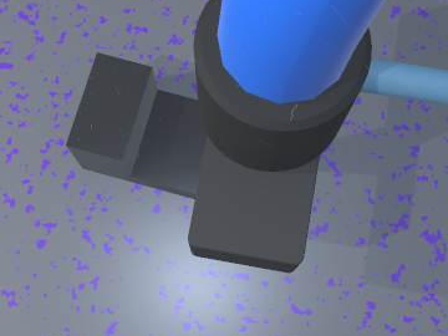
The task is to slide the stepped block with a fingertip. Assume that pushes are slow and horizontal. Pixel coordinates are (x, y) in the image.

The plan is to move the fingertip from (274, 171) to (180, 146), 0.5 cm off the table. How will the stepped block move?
It slides along with almost no turn.
